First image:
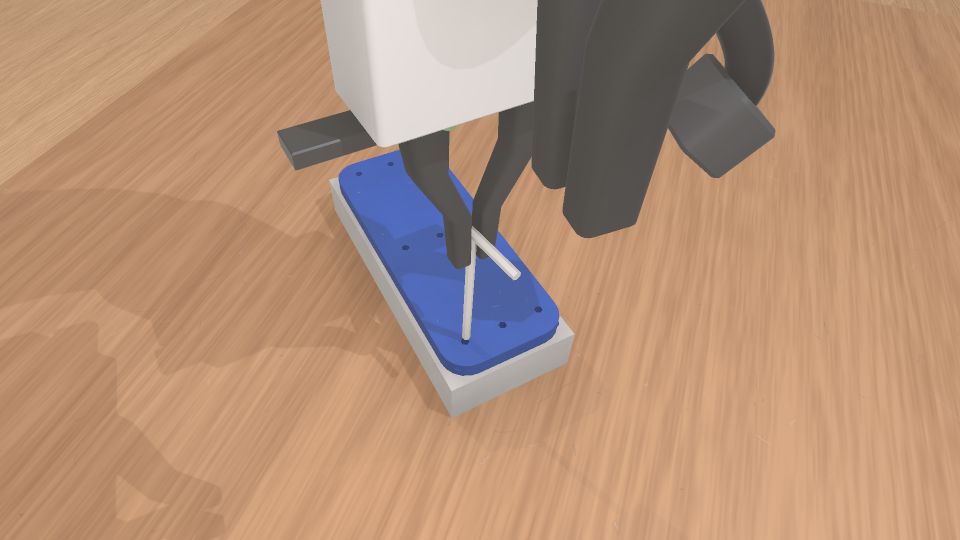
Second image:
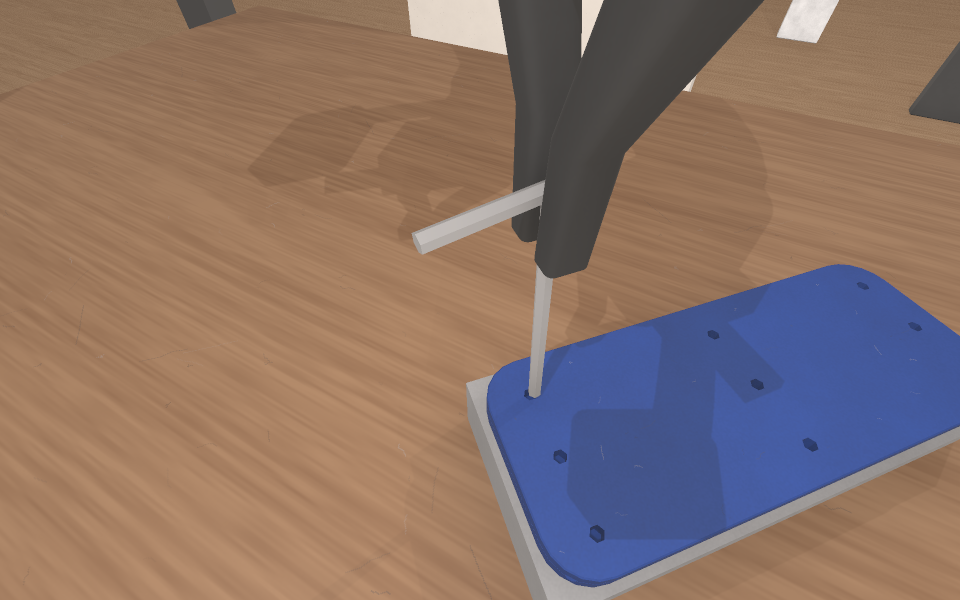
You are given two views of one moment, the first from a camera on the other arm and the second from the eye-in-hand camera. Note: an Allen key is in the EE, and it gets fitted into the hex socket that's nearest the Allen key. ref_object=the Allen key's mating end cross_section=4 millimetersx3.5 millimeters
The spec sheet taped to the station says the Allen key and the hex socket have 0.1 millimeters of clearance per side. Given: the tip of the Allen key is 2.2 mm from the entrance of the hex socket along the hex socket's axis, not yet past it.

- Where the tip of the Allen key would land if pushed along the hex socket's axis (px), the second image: (533, 396)
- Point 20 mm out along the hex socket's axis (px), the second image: (536, 359)
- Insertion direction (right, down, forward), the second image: [0.00, 0.66, 0.75]
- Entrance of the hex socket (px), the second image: (530, 394)
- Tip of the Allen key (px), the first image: (466, 337)
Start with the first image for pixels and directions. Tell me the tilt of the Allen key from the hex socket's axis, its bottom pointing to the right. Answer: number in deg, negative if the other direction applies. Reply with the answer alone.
-1
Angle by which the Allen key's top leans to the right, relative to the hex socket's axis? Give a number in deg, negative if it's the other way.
1
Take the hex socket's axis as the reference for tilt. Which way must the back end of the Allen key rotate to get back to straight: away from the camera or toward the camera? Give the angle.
Away from the camera, 3°
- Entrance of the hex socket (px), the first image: (464, 341)
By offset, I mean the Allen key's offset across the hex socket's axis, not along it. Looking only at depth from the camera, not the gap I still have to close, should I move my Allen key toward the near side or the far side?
Toward the near side.
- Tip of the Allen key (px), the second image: (534, 392)
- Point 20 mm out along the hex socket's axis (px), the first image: (465, 316)
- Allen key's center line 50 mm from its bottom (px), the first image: (470, 273)
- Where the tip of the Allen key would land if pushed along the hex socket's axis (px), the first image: (466, 339)
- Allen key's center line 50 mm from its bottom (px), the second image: (543, 285)
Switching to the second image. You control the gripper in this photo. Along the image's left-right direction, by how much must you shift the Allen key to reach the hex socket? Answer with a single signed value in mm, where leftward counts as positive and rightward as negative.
+1.1 mm
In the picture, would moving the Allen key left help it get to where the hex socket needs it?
Yes
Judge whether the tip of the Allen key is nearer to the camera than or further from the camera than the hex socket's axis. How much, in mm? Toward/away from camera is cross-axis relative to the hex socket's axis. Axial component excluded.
Nearer, 0.4 mm
